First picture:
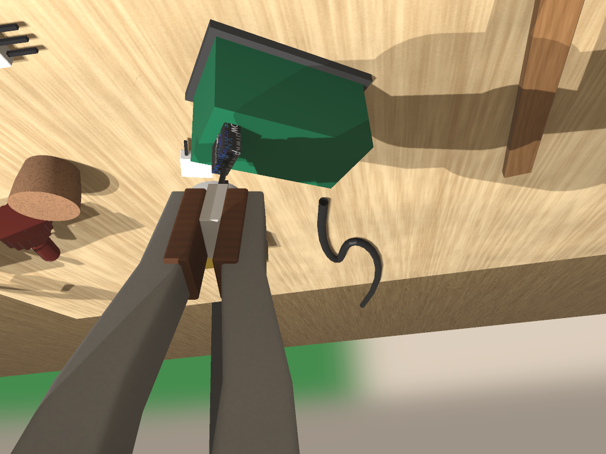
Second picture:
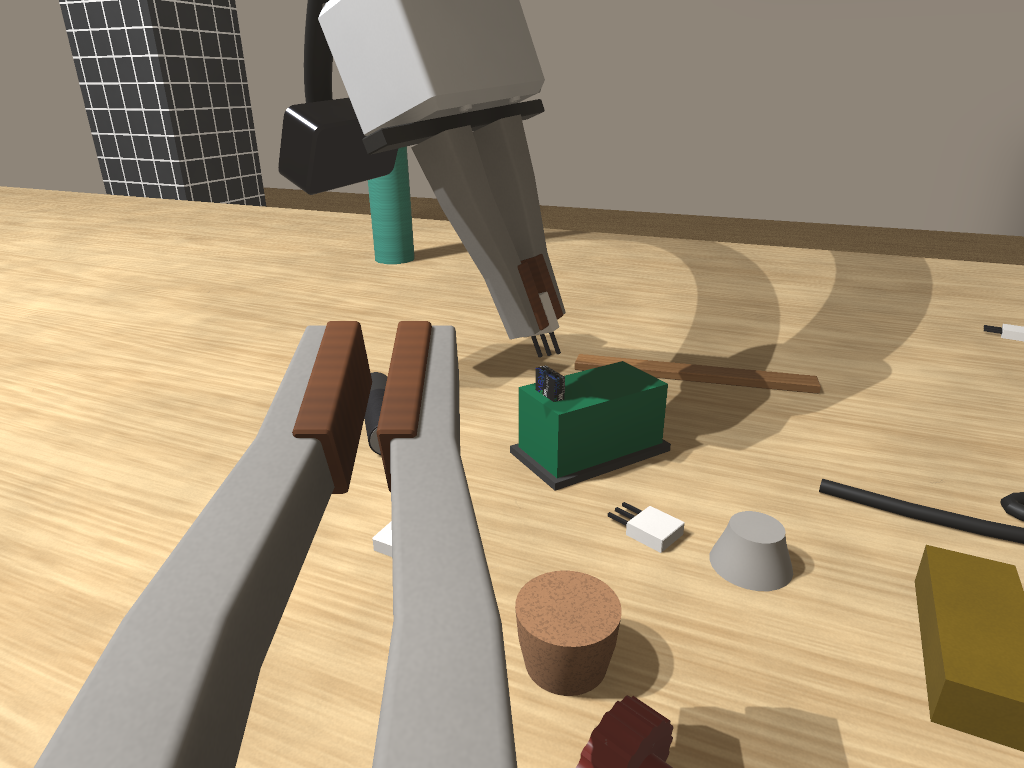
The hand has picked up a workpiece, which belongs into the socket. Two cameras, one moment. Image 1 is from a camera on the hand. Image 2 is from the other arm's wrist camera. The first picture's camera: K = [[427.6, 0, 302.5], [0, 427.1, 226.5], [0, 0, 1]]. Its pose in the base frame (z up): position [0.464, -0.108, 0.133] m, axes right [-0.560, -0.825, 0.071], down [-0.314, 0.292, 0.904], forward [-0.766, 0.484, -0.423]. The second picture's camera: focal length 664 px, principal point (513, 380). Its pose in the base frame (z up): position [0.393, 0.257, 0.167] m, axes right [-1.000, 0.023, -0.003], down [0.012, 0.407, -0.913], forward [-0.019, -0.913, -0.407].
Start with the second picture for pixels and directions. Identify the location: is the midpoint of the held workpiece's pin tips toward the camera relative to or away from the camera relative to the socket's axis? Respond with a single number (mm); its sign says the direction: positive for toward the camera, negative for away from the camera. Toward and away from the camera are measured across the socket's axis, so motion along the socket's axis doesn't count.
-0.6
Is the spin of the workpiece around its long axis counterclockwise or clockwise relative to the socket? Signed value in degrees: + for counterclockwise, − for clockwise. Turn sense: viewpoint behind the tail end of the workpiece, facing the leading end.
26
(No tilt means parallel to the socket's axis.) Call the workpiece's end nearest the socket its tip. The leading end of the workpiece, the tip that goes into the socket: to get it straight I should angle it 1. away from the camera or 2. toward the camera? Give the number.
1
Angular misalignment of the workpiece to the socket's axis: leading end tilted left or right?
Right
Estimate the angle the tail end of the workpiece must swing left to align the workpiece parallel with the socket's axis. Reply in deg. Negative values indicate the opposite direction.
-20
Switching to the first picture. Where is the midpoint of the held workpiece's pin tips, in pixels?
(226, 181)
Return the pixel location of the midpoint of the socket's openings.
(225, 162)
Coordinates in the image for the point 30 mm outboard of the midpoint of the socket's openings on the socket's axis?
(225, 241)
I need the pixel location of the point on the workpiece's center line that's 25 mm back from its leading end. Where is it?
(215, 233)
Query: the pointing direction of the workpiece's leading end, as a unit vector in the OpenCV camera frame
[0.00, -0.69, 0.72]
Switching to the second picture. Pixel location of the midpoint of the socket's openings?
(550, 372)
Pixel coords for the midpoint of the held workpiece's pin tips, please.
(549, 355)
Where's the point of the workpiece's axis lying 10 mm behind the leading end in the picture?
(542, 334)
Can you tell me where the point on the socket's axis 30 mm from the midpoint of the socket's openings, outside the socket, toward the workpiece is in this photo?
(551, 309)
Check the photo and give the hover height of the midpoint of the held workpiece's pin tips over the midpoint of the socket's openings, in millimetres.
8.2 mm
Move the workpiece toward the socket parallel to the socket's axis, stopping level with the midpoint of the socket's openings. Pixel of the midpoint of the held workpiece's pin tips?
(549, 371)
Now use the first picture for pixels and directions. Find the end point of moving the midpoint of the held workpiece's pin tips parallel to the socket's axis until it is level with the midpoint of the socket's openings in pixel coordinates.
(226, 161)
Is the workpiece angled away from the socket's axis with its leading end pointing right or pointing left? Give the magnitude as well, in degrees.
Right, 7 degrees
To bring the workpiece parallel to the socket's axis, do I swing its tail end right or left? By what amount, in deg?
Right, 7 degrees
